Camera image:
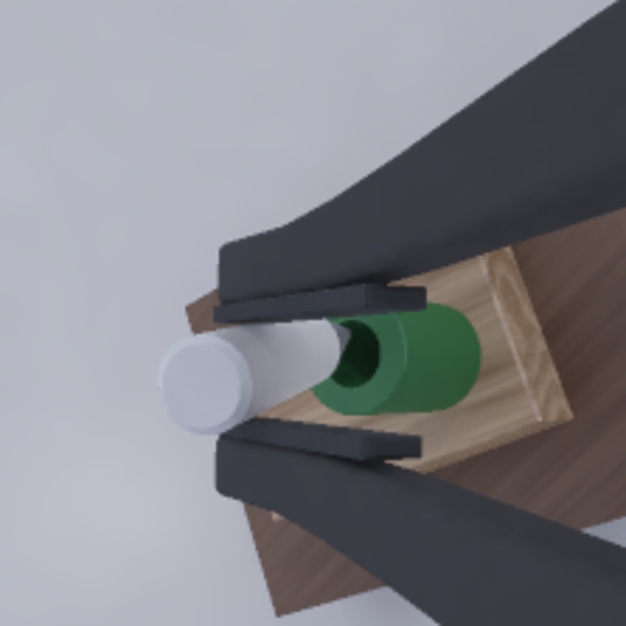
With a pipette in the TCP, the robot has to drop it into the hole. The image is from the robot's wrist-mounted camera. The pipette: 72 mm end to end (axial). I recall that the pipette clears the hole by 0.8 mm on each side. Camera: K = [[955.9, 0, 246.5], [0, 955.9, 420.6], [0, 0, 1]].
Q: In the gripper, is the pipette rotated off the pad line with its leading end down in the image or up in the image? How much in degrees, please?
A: Up, 7°

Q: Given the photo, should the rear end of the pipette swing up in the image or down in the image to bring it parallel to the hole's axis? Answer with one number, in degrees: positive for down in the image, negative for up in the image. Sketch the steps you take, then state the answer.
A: Leading end at (344, 334)
50 mm back along its center line: (261, 364)
If it were straight, that would be at (148, 320)
The difference has a component of 37.6 px down in the image
At about 7.53 px/mm, that's 37.6 / 7.53 = 5.0 mm
Its rear end leans asin(5.0 / 50) = 6° that way, so its leading end points up in the image
Answer: -6

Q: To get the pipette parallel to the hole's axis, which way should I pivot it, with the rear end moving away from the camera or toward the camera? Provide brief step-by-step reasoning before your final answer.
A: If it were straight, the pipette would be seen about 33° from end-on
It's seen about 13° from end-on
Its rear end leans 33 - 13 = 20° toward the camera, so its leading end points away from the camera
Answer: Away

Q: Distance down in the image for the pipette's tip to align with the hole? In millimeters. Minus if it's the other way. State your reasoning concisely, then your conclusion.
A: Leading end at (344, 334), hole at (351, 354)
Gap along the axis ≈ 1.6 mm
Pushed straight in, it lands at (349, 334)
Its miss has a component of 19.2 px up in the image
Scale that way ≈ 5.59 px/mm
Offset = 19.2 / 5.59 = 3.4 mm
Answer: 3.4

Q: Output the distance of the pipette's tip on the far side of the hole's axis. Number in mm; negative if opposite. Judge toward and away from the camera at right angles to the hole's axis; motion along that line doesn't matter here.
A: 0.7

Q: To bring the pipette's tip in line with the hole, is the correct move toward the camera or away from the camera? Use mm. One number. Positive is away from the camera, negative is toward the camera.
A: -0.7

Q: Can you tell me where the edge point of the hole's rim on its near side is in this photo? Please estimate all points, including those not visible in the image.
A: (380, 356)

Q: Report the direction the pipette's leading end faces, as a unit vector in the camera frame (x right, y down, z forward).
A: [0.31, -0.16, 0.94]

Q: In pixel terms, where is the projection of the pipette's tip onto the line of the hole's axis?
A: (346, 353)
